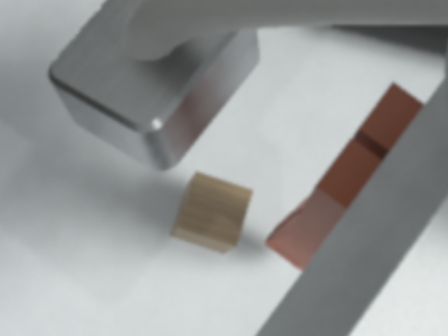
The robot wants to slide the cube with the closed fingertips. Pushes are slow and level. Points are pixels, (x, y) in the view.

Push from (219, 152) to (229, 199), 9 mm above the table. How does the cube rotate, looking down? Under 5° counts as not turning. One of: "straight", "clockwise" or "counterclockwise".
clockwise
